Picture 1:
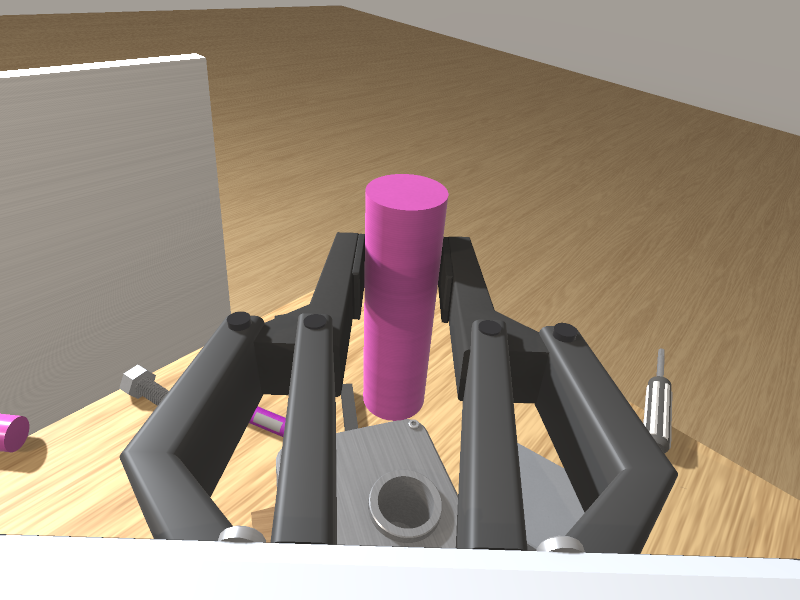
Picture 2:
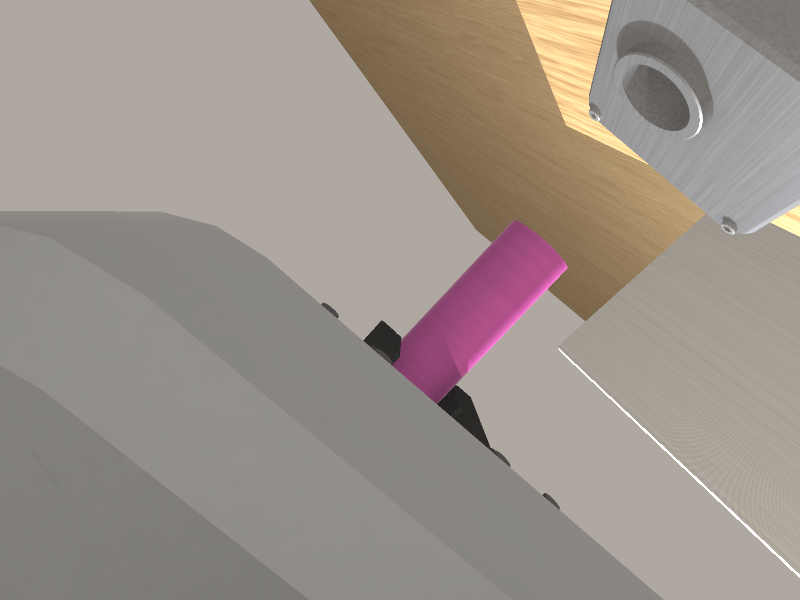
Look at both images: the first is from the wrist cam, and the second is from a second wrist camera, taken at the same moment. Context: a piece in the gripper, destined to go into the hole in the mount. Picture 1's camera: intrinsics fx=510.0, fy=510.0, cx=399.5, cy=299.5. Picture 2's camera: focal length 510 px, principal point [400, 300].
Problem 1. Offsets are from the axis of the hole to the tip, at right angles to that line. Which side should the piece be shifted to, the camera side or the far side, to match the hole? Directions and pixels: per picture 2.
The camera side, 12.9 mm.

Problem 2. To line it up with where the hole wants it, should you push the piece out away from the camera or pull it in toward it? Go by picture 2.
Pull in

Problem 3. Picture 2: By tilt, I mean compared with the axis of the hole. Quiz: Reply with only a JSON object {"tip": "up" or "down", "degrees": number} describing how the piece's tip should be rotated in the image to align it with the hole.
{"tip": "down", "degrees": 4}

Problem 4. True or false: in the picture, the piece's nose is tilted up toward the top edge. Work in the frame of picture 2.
True

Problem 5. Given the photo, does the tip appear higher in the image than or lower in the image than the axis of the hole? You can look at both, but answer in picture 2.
Lower

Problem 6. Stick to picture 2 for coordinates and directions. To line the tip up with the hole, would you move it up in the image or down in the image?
Up
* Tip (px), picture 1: [393, 396]
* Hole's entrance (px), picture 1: [406, 501]
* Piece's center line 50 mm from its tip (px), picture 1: [401, 276]
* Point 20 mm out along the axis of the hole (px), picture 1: [413, 470]
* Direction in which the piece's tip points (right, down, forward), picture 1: [-0.05, 0.79, 0.61]
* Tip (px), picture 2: [539, 244]
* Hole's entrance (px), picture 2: [654, 98]
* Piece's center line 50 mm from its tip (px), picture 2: [422, 368]
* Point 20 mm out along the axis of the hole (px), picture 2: [596, 152]
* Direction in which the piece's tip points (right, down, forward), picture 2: [0.68, -0.73, -0.08]
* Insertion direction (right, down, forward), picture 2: [0.73, -0.68, -0.08]
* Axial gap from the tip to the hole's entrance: 44.7 mm
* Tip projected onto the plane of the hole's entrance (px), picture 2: [657, 136]
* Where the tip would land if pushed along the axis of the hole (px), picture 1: [380, 473]
